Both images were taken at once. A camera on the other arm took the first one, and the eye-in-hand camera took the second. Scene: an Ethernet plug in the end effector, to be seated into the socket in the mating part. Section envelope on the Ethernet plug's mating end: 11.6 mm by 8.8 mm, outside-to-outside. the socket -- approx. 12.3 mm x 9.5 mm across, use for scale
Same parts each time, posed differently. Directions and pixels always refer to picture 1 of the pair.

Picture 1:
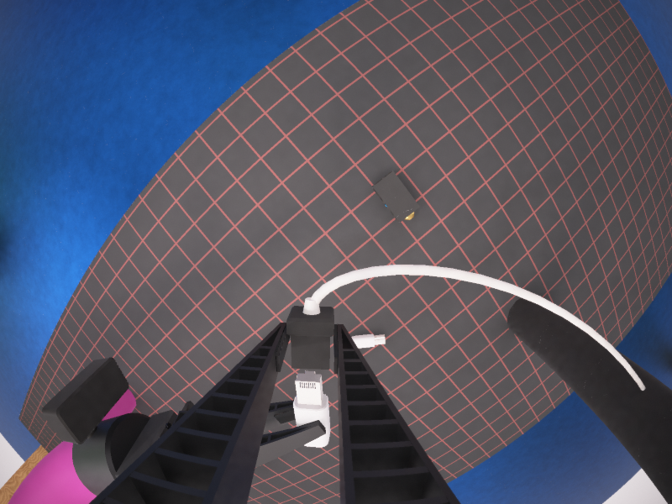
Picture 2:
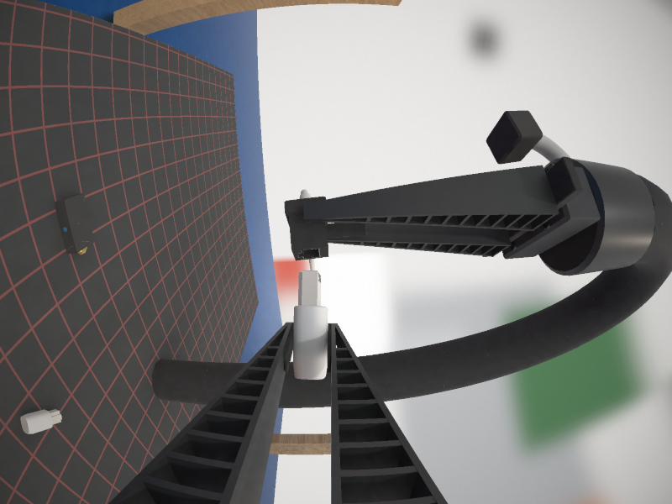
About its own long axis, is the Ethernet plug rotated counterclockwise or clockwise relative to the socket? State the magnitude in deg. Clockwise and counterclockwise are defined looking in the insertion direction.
6° counterclockwise

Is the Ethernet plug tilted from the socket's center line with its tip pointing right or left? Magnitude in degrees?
4° left

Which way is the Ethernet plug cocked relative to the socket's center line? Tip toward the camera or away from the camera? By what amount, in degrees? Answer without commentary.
7° toward

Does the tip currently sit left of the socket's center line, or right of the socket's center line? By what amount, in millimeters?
1.6 mm left
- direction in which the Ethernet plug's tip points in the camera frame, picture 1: [-0.03, -0.97, -0.25]

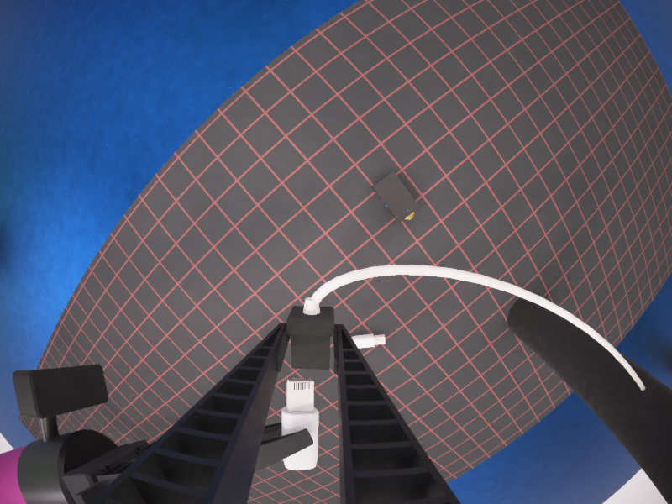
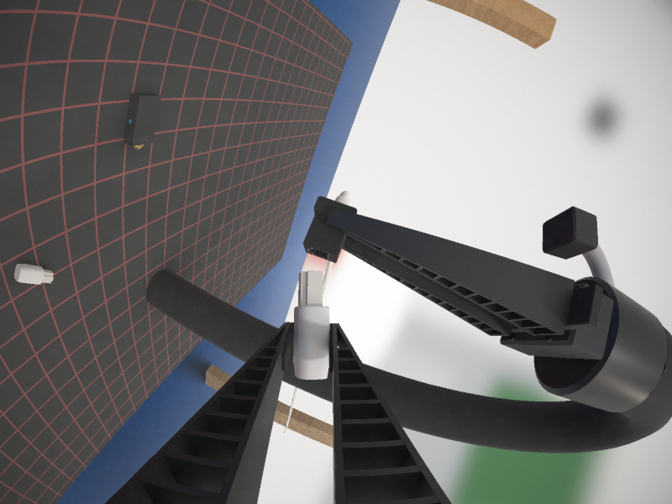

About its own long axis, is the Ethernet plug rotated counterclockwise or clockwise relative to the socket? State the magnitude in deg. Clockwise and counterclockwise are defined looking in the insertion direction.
18° clockwise

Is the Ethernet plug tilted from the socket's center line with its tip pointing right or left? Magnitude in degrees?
2° right

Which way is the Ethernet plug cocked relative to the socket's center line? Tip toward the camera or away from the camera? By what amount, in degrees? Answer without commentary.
20° away

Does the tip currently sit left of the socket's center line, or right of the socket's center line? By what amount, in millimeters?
5.4 mm left
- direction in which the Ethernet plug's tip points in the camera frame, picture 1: [0.02, -0.98, 0.22]

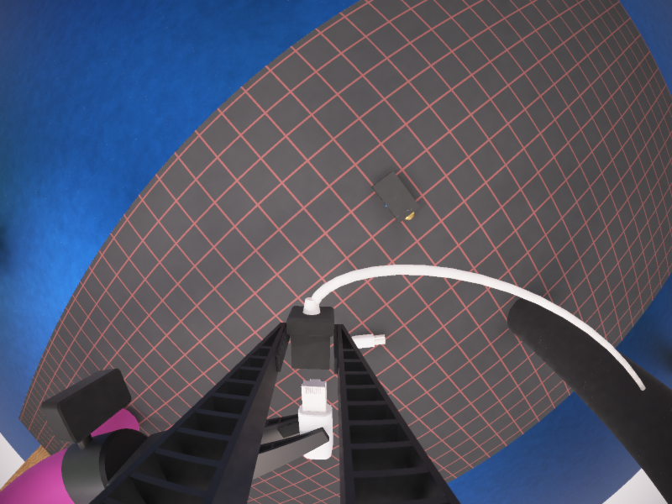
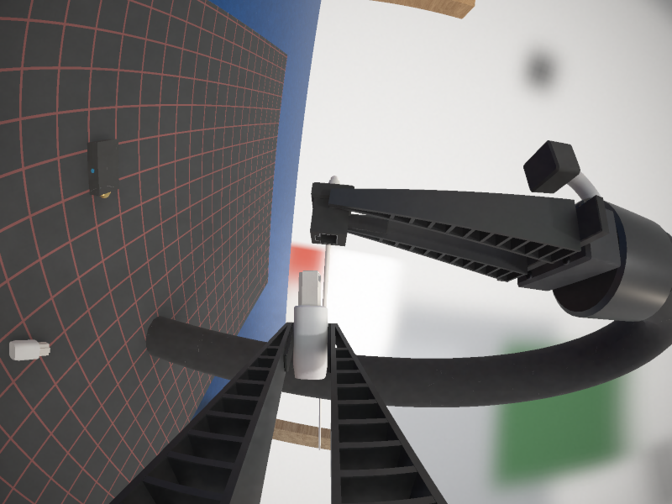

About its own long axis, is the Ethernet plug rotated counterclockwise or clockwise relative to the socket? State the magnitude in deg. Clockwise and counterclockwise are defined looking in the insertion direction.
5° counterclockwise

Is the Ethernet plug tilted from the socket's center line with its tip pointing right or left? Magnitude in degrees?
2° left

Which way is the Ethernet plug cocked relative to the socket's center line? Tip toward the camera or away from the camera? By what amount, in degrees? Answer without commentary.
5° away

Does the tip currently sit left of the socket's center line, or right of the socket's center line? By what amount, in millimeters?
1.0 mm right
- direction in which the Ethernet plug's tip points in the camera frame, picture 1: [-0.02, -1.00, -0.04]

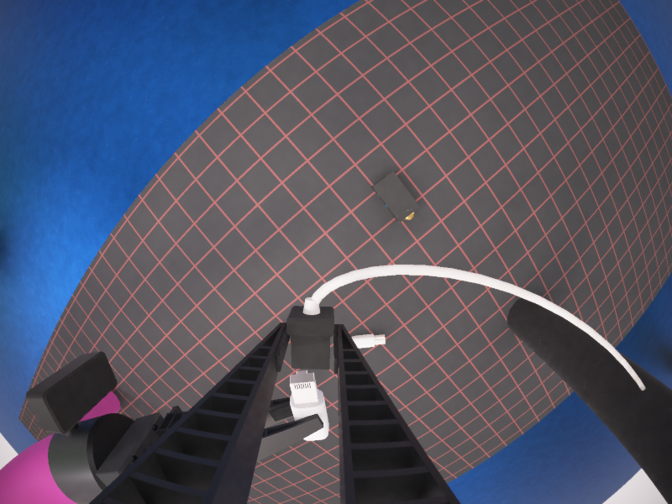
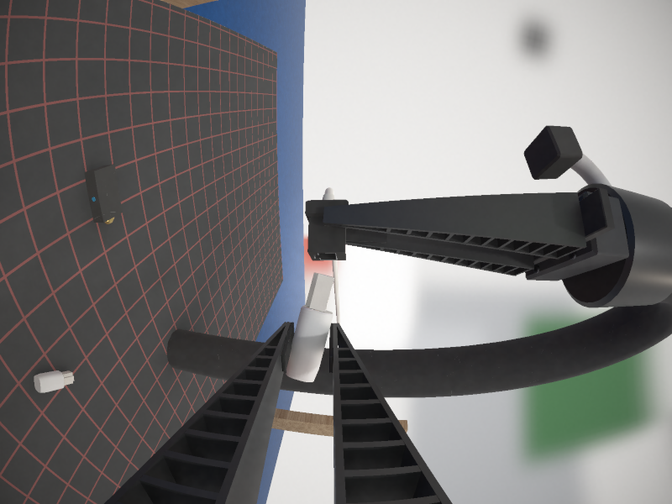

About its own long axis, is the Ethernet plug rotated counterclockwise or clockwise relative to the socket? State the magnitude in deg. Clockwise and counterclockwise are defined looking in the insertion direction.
4° clockwise

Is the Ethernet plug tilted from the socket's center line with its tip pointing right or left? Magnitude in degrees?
8° left

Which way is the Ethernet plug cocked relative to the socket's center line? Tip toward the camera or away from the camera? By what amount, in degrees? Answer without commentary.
14° toward

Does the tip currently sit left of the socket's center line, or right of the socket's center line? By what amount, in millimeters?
4.7 mm left
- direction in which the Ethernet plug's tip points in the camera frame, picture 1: [-0.09, -0.92, -0.37]

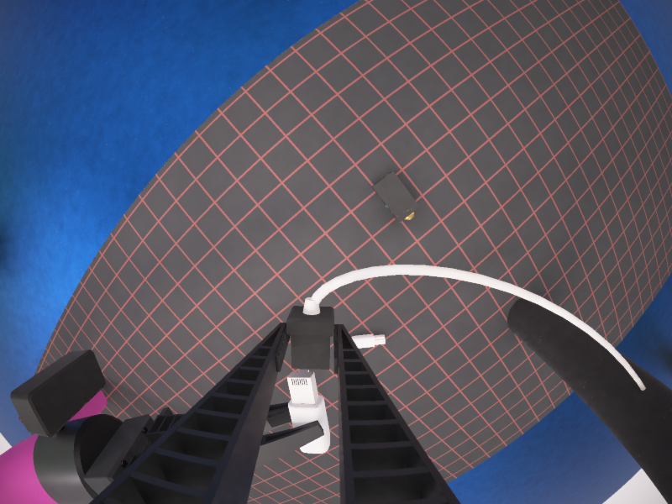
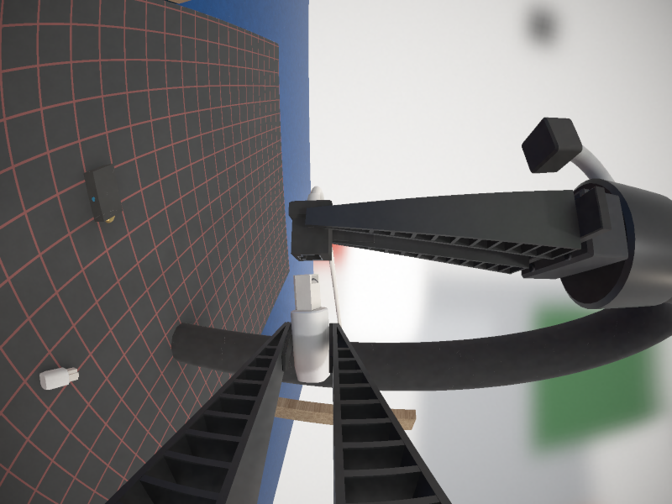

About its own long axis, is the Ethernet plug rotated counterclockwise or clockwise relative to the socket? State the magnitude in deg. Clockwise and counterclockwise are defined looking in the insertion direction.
12° counterclockwise

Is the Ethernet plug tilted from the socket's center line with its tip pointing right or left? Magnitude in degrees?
8° left

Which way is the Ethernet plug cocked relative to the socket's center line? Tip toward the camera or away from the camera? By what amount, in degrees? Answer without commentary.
4° away

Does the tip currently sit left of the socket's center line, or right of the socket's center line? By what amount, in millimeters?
5.3 mm left
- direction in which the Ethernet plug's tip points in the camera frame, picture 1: [-0.13, -0.99, -0.08]

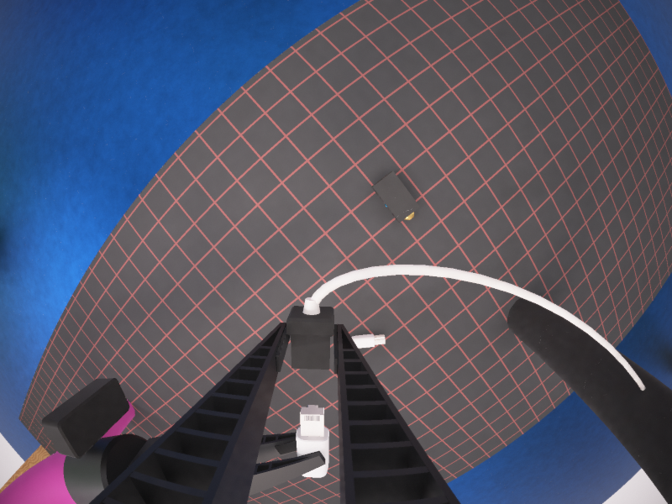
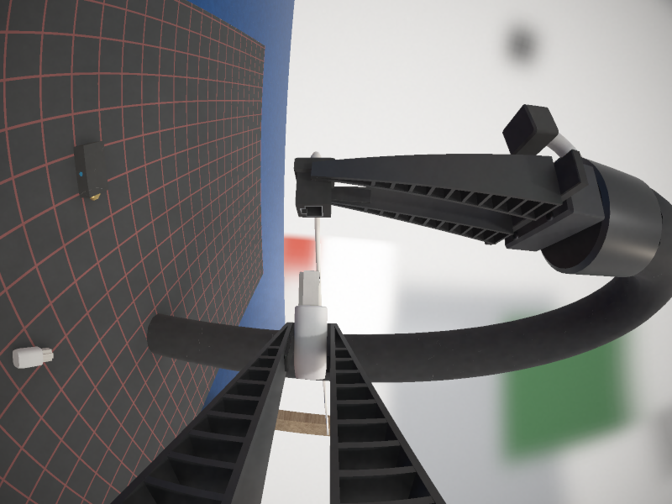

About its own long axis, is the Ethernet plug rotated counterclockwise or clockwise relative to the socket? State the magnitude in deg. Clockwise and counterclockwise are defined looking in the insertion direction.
0°

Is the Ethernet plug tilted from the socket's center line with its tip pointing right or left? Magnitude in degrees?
0°

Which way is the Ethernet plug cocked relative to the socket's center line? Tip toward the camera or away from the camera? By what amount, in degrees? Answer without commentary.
0°

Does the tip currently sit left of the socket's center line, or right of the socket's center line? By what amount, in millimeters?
0.0 mm
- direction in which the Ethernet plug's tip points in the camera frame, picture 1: [0.02, -0.99, -0.13]
